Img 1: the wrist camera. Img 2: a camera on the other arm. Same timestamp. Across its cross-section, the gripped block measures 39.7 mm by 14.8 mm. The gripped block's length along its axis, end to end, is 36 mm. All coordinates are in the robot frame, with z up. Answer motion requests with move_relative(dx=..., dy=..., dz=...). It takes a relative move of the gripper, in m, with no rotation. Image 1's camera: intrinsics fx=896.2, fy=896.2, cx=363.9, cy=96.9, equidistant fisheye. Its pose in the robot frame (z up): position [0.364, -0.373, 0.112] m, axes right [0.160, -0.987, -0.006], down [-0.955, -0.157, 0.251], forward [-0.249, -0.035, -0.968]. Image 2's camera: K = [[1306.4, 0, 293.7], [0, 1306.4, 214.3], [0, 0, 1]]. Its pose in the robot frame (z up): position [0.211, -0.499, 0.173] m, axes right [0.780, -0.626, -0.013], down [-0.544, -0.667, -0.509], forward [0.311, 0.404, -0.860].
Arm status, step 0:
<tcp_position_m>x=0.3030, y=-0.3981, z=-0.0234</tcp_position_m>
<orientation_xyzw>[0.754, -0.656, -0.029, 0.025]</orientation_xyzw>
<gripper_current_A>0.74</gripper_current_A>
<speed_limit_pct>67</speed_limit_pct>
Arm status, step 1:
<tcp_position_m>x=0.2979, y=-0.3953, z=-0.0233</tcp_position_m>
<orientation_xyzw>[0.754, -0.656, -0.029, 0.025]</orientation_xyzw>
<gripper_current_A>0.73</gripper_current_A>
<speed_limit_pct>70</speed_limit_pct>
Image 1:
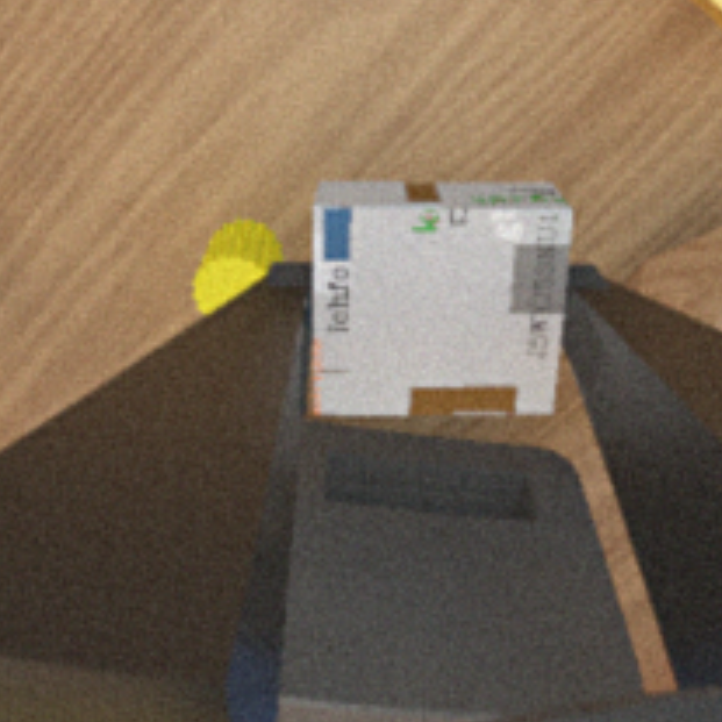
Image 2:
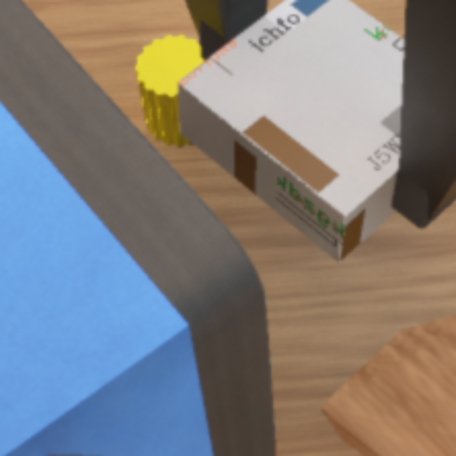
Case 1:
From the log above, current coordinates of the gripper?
x=0.2979, y=-0.3953, z=-0.0233
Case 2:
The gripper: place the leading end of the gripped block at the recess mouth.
move_relative(dx=-0.0257, dy=-0.0054, dz=-0.0063)
